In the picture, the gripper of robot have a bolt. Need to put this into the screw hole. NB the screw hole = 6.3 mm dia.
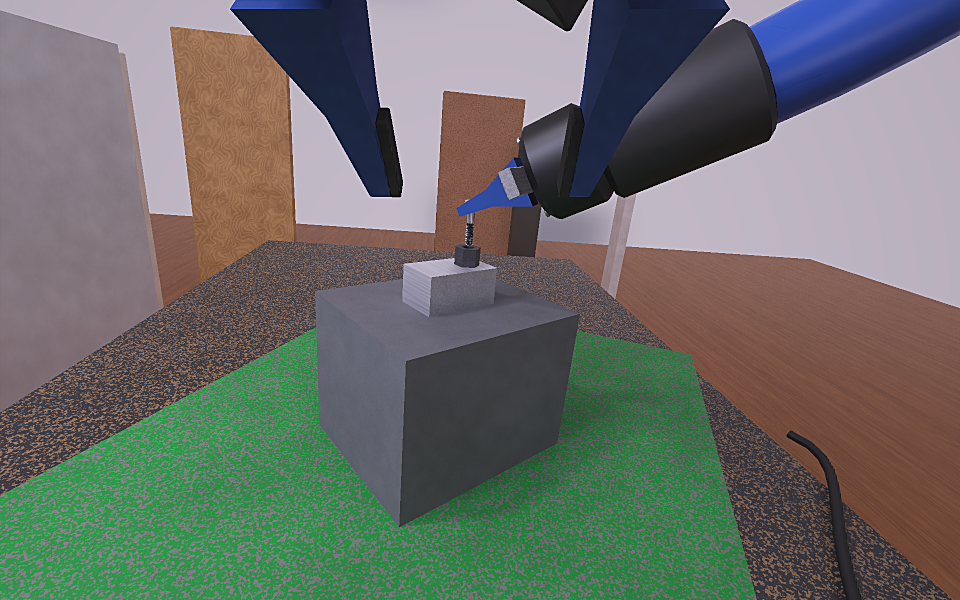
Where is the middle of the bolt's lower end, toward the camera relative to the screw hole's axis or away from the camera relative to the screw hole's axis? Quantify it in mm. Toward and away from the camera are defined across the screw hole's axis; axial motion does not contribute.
Hard to tell from this view: probably between 9.0 mm toward and 3.0 mm away. I'd look again from closer, or from another side.
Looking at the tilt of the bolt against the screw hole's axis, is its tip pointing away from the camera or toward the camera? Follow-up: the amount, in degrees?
Unclear from this view: probably between 12.0 degrees toward and 18.0 degrees away. I'd look again from closer, or from another side.
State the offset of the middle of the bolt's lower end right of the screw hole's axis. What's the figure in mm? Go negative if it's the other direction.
0.1
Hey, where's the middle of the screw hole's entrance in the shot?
x=468, y=247
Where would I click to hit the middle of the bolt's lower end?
x=468, y=244
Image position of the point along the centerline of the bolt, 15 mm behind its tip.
x=470, y=220
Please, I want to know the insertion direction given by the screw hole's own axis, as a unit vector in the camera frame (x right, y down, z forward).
[-0.09, 0.94, 0.33]
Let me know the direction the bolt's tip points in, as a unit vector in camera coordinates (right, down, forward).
[-0.09, 0.94, 0.34]
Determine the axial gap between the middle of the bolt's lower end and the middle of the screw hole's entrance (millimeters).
1.4 mm
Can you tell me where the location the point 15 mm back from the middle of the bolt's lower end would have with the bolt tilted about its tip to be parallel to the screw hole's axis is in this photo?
x=470, y=220
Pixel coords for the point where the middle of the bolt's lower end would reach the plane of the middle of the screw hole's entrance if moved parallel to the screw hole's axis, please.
x=468, y=246
